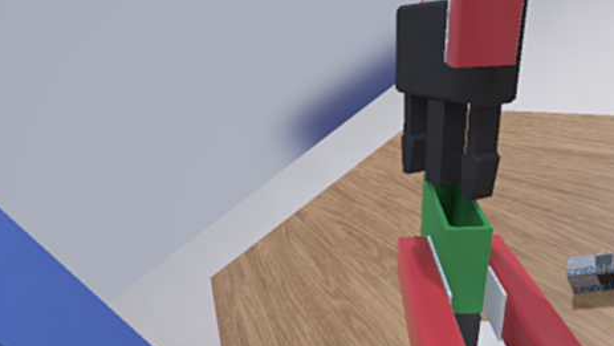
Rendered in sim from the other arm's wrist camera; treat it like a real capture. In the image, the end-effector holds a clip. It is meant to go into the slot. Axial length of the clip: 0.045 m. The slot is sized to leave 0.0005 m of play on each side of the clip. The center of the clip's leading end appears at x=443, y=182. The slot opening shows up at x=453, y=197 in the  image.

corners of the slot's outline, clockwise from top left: x=428, y=174, x=456, y=174, x=486, y=226, x=449, y=227
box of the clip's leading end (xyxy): [401, 168, 493, 201]
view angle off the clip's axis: 73 degrees
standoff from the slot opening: 1.7 mm
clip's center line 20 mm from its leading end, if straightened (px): x=448, y=110
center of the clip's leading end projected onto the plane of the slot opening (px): x=442, y=188
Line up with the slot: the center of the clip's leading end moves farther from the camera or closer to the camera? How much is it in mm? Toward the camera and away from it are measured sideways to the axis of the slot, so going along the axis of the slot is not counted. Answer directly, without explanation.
6.0 mm closer
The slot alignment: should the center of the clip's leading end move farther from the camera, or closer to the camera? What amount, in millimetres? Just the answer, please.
6.0 mm closer
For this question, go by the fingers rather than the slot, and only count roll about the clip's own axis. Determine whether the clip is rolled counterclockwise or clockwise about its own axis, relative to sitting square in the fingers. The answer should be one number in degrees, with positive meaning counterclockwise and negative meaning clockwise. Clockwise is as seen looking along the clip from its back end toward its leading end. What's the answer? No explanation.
27
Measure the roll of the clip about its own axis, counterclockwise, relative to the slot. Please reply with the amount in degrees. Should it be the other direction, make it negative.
27
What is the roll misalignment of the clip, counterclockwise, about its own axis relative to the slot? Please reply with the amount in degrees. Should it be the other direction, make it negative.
27
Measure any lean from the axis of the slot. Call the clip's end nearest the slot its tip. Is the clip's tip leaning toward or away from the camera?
It's leaning toward the camera.
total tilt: 3 degrees
